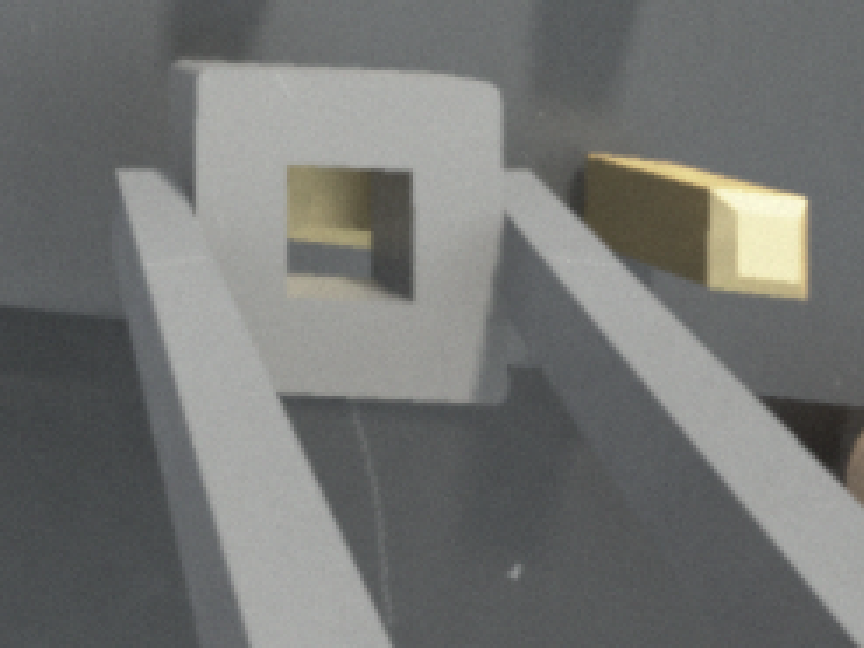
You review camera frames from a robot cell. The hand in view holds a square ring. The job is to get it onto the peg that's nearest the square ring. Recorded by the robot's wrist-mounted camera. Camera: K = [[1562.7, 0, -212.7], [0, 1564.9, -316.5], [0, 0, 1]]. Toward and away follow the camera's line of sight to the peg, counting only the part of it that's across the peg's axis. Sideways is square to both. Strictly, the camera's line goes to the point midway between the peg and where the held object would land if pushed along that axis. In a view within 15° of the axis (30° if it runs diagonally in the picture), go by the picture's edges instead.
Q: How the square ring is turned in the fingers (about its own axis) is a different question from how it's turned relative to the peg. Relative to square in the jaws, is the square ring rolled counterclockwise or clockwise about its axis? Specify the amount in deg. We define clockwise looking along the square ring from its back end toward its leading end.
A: clockwise, 3°
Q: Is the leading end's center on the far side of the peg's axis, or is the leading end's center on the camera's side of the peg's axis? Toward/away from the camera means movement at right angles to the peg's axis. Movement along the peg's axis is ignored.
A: camera's side
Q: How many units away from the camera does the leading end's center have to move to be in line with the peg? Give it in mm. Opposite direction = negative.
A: 2
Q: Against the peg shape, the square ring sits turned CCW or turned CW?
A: CCW
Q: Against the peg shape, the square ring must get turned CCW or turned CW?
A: CW
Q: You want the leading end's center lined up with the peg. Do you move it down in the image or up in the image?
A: up
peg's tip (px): [341, 196]
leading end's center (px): [311, 213]
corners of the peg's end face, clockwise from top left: [313, 161], [373, 169], [370, 232], [309, 224]
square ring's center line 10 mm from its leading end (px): [345, 231]
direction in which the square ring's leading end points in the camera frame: [0.00, 0.17, 0.99]
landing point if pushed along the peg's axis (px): [308, 211]
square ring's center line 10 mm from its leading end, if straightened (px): [345, 232]
